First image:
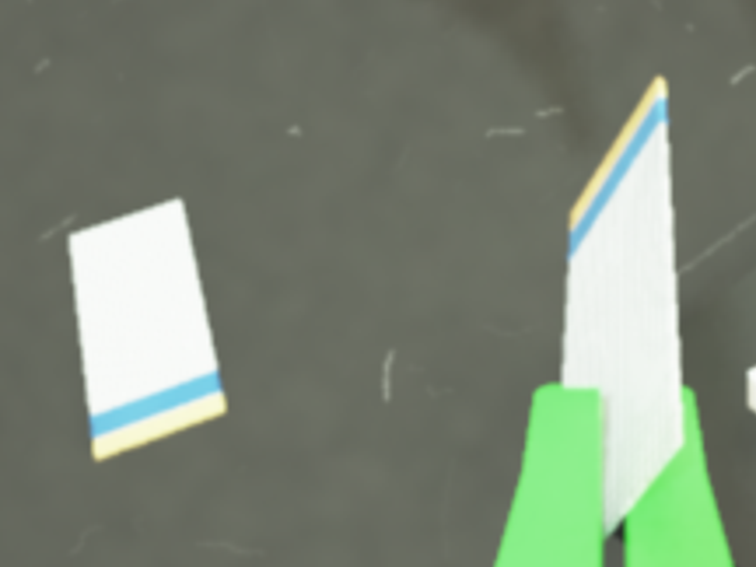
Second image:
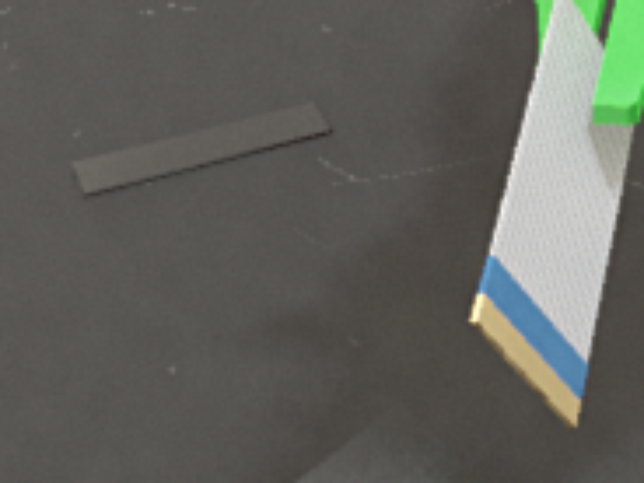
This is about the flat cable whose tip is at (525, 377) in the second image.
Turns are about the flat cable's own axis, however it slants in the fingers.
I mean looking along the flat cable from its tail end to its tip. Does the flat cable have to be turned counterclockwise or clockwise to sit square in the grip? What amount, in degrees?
counterclockwise, 28 deg
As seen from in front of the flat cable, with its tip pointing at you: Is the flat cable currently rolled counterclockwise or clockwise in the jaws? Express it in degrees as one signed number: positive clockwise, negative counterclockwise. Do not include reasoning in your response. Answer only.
-28
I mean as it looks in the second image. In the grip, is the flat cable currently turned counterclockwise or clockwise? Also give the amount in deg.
counterclockwise, 28 deg
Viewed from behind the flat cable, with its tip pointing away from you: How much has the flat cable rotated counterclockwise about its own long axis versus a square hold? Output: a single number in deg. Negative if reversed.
-28
